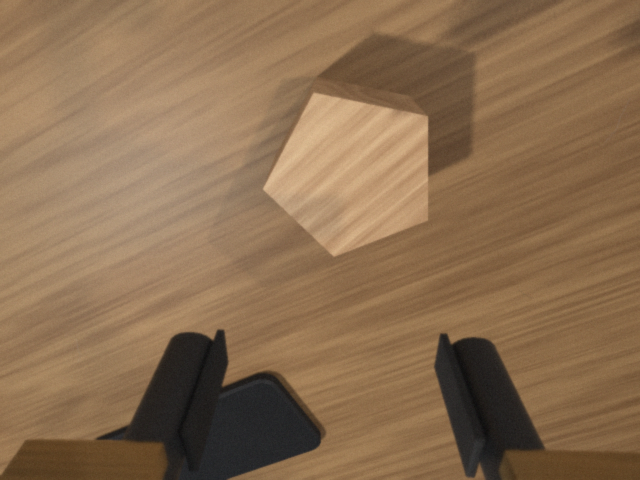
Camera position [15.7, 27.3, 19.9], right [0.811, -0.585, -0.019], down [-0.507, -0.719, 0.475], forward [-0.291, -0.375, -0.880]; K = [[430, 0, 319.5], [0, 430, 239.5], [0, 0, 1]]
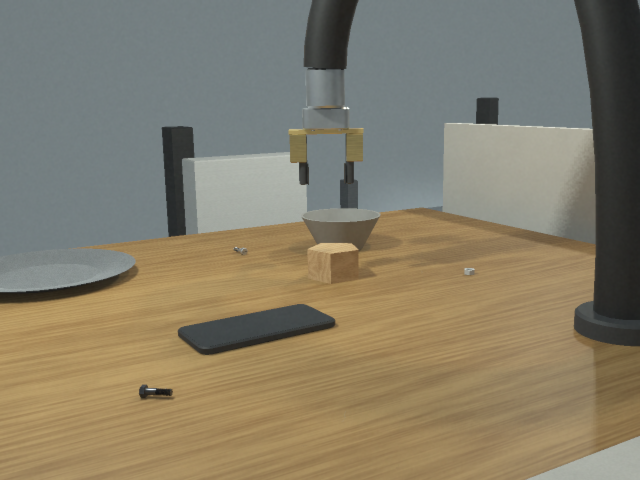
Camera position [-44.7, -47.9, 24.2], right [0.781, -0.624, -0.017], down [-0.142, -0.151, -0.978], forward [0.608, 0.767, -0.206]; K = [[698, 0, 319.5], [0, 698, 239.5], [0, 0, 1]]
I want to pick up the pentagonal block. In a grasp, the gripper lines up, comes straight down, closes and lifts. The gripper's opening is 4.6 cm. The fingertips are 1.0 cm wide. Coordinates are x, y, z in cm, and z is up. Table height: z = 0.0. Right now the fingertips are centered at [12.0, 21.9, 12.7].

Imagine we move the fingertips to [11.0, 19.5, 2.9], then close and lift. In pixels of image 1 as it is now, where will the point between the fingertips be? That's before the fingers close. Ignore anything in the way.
[344, 239]

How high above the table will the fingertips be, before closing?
2.9 cm

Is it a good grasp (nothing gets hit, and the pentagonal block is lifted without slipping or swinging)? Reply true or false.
false

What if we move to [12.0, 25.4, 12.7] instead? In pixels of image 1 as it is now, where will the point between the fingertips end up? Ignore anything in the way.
[226, 233]

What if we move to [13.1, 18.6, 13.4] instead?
[456, 442]

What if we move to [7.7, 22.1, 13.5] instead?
[174, 448]

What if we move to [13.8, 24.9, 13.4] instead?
[321, 221]

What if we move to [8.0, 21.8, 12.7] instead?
[203, 419]

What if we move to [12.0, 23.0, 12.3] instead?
[303, 306]

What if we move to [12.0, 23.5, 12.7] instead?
[287, 300]
